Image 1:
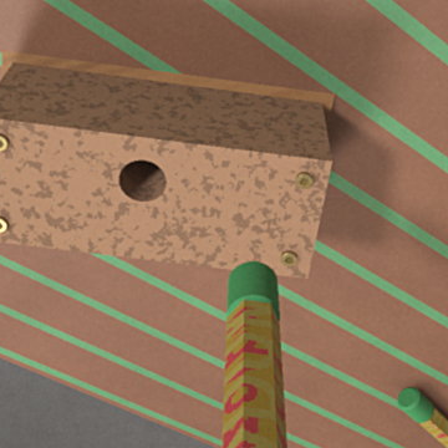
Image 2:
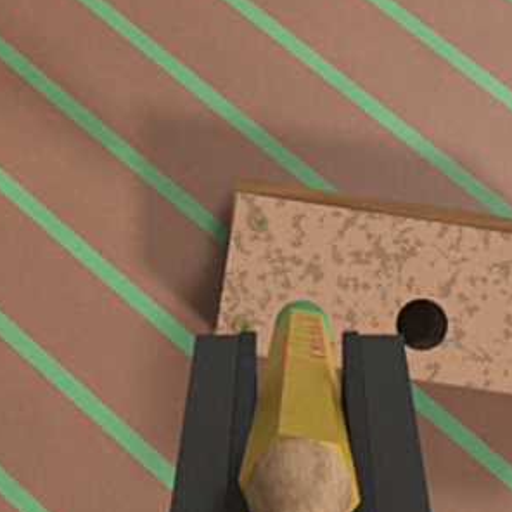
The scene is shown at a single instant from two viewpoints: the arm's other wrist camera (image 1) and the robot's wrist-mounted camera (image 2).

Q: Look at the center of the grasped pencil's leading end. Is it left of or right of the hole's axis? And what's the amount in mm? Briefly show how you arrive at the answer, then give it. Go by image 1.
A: Leading end at x=252, y=280, hole at x=142, y=181
Gap along the axis ≈ 36.5 mm
Pushed straight in, it lands at x=252, y=185
Its miss has a component of 110.1 px right
Scale that way ≈ 4.36 px/mm
Offset = 110.1 / 4.36 = 25.3 mm
Final answer: 25.3 mm right
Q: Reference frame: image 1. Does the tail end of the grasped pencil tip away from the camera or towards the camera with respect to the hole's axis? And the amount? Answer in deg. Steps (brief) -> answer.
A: If it were straight, the grasped pencil would be seen about 36° from end-on
It's seen about 32° from end-on
Its tail end leans 36 - 32 = 4° towards the camera, so its leading end points away from the camera
Final answer: 4° towards
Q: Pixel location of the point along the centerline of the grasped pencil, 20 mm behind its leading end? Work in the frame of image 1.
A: x=253, y=343
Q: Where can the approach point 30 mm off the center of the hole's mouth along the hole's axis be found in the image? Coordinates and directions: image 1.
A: x=124, y=255
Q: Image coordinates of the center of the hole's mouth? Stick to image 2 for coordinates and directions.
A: x=421, y=324
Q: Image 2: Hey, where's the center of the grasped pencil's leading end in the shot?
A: x=301, y=326
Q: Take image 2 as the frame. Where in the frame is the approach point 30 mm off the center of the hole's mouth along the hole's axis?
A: x=439, y=332
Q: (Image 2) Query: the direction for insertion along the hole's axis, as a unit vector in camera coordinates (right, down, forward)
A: [0.00, 0.02, 1.00]
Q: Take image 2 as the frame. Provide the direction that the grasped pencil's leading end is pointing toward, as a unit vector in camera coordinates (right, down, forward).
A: [0.01, -0.04, 1.00]
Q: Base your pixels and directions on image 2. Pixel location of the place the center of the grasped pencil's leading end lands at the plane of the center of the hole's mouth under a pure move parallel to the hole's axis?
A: x=300, y=318
